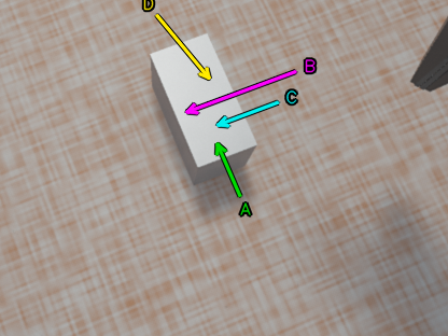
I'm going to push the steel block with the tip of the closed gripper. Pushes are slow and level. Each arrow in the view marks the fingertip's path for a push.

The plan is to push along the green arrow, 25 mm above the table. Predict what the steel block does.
It slides along with almost no turn.
